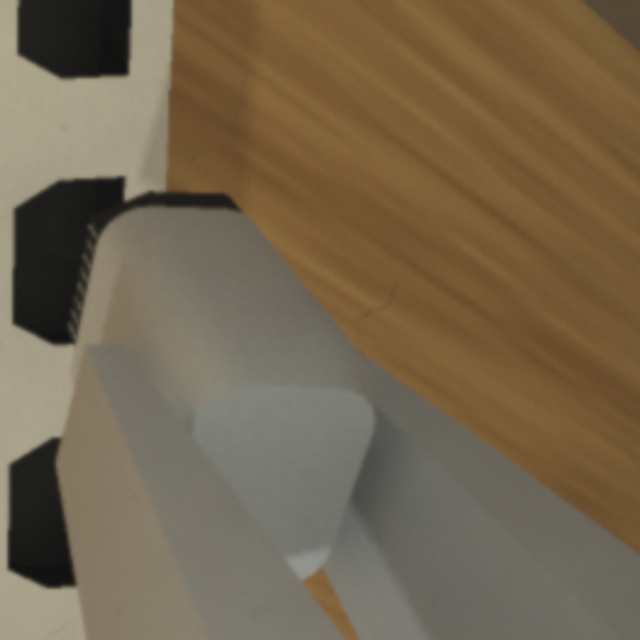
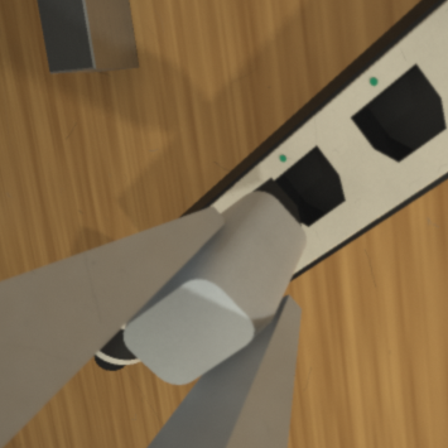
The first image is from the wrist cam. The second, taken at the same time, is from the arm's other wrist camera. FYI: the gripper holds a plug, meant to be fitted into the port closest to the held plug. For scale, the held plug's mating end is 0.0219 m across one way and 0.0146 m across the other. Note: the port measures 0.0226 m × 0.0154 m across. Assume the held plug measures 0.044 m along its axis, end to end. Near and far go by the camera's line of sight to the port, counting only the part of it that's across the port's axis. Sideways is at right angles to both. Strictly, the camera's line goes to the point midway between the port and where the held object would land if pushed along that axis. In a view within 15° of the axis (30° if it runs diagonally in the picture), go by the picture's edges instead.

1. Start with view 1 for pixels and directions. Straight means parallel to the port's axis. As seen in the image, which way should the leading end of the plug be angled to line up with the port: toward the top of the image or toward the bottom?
bottom
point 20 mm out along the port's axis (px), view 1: (138, 283)
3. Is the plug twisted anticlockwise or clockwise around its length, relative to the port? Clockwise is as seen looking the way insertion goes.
clockwise
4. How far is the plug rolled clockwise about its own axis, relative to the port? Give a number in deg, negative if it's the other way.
2.7
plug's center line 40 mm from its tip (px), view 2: (196, 322)
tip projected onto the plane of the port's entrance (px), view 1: (68, 256)
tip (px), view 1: (141, 276)
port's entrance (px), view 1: (67, 263)
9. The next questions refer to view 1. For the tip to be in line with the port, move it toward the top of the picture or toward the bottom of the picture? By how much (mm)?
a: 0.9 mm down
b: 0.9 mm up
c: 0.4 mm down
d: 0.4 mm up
a
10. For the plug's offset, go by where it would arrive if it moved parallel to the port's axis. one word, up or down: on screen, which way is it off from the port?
up
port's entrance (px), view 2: (308, 190)
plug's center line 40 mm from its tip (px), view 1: (250, 467)
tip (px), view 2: (258, 226)
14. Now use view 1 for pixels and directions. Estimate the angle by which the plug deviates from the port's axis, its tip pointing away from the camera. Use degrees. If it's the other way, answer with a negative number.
5.4
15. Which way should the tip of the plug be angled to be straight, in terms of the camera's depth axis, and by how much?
Toward the camera, 5.4°
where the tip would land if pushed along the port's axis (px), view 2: (306, 192)
